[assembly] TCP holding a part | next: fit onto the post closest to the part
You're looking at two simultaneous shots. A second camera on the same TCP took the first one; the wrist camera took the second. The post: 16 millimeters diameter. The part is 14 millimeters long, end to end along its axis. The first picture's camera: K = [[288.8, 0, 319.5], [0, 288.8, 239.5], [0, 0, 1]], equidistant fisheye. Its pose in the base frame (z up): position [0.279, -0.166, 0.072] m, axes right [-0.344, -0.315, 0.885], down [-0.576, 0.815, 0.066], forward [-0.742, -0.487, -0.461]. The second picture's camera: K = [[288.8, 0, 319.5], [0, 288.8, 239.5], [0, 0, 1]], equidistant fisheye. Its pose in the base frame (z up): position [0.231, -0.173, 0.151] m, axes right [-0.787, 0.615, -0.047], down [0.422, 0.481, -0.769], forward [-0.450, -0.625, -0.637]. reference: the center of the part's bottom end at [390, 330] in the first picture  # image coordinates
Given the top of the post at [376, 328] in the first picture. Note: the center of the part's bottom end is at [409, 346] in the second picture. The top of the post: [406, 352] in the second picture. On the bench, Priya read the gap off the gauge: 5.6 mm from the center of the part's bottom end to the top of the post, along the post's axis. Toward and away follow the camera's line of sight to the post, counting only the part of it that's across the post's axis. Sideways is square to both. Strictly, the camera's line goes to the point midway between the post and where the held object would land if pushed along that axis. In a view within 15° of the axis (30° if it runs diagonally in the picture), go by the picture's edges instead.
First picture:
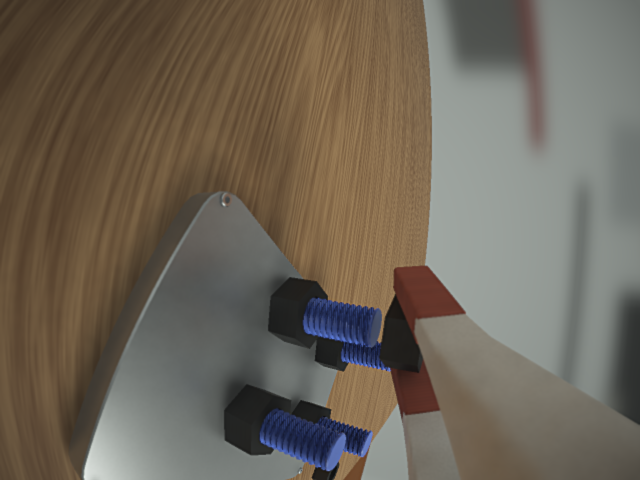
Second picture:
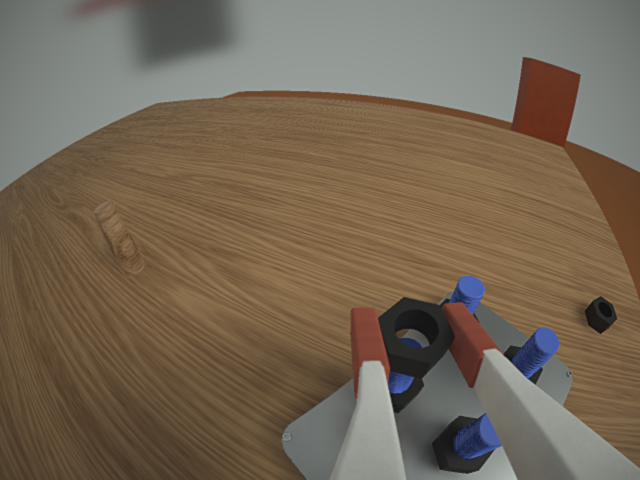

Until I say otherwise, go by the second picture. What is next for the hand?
It's lined up and straight, so guide it straight on.
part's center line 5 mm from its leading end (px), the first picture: [403, 332]
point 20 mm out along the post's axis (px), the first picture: [428, 336]
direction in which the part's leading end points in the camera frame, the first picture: [-0.88, -0.07, 0.46]
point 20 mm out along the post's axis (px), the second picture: [417, 326]
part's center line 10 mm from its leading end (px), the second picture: [414, 333]
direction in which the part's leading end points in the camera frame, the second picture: [0.05, 0.77, 0.64]
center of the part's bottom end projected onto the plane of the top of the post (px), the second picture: [406, 353]
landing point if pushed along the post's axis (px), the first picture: [376, 328]
